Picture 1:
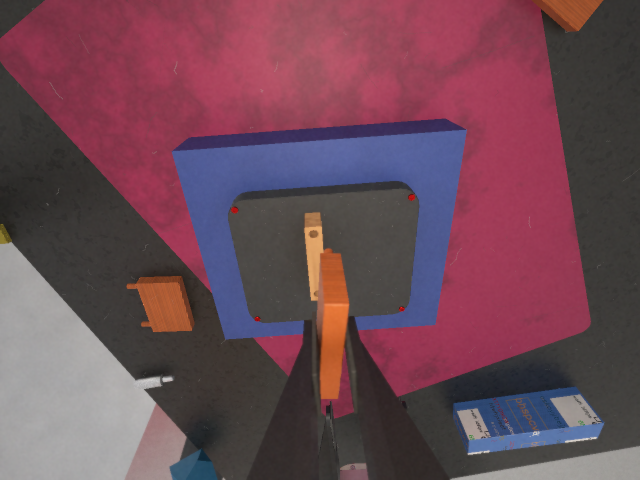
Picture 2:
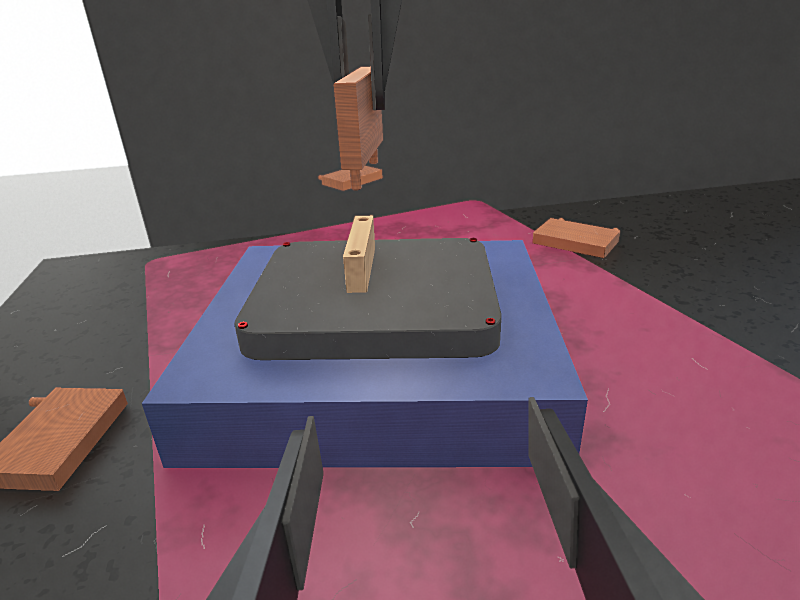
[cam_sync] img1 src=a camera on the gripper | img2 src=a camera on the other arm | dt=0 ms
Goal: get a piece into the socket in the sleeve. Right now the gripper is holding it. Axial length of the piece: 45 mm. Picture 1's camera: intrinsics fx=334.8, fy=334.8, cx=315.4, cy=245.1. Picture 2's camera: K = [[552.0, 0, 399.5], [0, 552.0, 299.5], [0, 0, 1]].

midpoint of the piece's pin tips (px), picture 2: (365, 175)

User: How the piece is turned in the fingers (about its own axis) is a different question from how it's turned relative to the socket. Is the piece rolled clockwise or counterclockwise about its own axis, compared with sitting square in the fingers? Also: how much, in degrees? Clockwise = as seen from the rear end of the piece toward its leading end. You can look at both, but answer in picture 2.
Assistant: 7° clockwise
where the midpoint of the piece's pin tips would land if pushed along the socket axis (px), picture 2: (369, 230)
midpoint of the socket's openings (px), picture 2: (359, 234)
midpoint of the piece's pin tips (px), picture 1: (325, 287)

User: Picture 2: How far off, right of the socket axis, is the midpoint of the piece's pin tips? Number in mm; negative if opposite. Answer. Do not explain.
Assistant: 5.2

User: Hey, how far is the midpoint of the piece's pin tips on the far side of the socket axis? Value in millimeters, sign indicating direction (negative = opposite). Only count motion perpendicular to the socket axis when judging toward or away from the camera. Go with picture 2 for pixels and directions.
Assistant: 5.1

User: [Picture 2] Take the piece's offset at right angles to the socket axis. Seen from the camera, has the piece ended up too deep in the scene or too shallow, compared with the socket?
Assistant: Too deep
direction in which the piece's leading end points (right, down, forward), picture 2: [0.04, 0.87, 0.48]
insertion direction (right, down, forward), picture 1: [-0.03, -0.51, 0.86]
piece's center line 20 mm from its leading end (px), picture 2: (362, 132)
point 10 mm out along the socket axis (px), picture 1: (316, 276)
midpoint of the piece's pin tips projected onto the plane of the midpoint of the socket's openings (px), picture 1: (323, 257)
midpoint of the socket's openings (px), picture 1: (316, 266)
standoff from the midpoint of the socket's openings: 27.7 mm
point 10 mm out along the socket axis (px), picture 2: (357, 215)
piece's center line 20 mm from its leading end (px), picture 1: (328, 313)

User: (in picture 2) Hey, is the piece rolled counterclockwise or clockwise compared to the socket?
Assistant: clockwise

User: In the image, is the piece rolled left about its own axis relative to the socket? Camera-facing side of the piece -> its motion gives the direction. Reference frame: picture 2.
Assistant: yes

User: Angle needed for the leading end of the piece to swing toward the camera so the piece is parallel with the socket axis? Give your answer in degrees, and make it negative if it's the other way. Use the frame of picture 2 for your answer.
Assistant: 0

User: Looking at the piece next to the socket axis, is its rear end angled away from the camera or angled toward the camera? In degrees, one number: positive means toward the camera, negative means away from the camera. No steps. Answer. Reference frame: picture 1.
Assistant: 0

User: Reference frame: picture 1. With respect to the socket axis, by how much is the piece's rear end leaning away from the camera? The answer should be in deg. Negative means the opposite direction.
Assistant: 0
